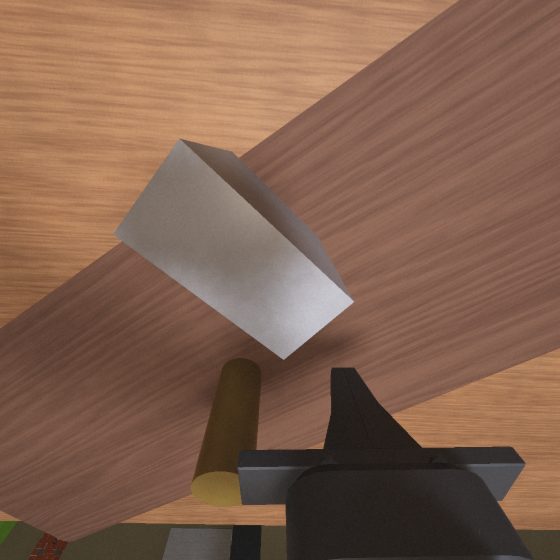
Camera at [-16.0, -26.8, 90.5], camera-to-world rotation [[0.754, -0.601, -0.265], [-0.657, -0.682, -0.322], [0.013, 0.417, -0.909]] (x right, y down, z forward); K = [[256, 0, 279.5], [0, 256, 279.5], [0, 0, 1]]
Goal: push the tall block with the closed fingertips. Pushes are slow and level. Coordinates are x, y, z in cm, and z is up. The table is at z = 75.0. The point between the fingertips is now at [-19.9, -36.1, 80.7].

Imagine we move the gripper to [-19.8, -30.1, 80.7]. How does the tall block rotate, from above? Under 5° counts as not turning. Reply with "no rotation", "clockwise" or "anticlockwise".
clockwise

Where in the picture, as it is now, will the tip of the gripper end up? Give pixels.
[260, 291]

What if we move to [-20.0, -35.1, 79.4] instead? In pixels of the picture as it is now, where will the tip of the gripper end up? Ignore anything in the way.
[322, 343]

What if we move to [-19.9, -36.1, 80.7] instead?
[340, 372]

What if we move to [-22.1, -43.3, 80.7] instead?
[379, 455]

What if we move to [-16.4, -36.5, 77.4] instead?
[380, 303]
